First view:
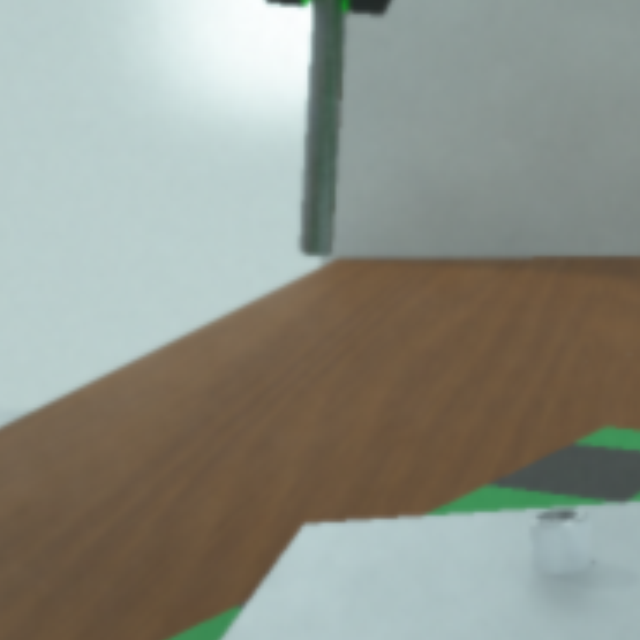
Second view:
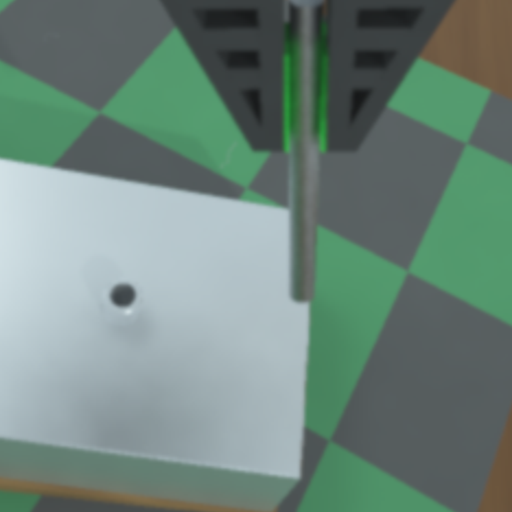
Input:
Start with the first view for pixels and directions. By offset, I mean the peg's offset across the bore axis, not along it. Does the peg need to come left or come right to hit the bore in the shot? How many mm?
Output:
Right, 30 mm
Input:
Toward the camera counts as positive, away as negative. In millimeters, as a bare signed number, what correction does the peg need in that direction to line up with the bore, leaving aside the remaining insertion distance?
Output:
16
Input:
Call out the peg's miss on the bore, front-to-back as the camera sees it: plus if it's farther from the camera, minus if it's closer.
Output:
+16 mm
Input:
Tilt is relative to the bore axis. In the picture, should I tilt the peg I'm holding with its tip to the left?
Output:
No
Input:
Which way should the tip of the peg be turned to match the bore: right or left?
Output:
Right
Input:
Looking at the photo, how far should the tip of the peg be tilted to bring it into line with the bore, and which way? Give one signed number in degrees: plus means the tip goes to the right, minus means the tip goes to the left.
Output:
11°
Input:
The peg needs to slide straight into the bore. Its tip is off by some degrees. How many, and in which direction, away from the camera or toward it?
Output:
17 degrees, away from the camera.
